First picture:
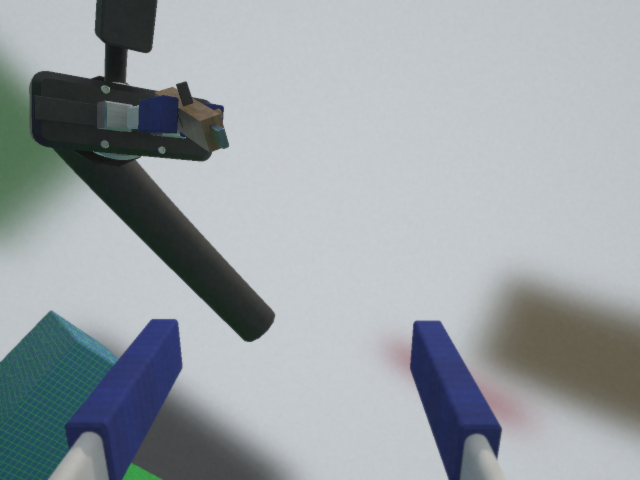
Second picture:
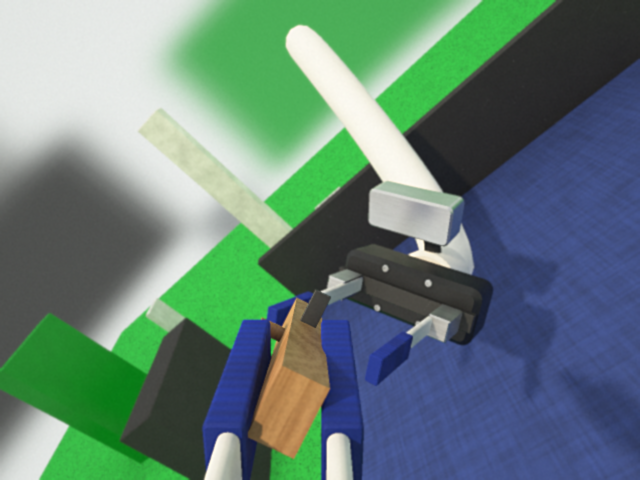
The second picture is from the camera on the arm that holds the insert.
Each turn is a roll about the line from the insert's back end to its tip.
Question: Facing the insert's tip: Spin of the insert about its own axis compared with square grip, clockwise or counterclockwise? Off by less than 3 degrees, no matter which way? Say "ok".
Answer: counterclockwise

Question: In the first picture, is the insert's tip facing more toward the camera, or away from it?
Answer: toward

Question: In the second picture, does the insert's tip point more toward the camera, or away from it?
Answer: away

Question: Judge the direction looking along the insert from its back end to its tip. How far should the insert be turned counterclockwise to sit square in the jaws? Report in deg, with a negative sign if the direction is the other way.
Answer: 26
